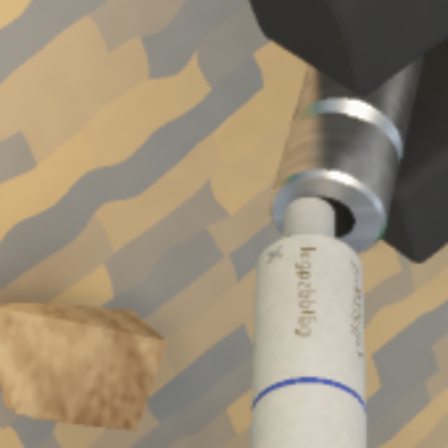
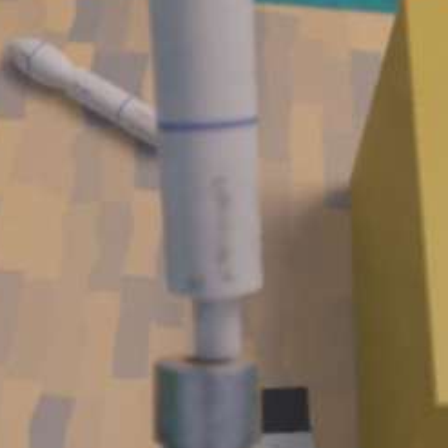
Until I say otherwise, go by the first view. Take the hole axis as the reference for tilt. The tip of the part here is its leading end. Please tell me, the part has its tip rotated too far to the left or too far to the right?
Too far to the left.
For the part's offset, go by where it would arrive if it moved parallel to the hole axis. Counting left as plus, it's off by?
1.5 mm
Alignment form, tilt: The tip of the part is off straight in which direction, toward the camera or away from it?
The tip is off straight by 2° away from the camera.
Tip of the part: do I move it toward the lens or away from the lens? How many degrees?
Toward the lens, 2°
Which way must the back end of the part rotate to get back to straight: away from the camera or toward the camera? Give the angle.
Away from the camera, 2°
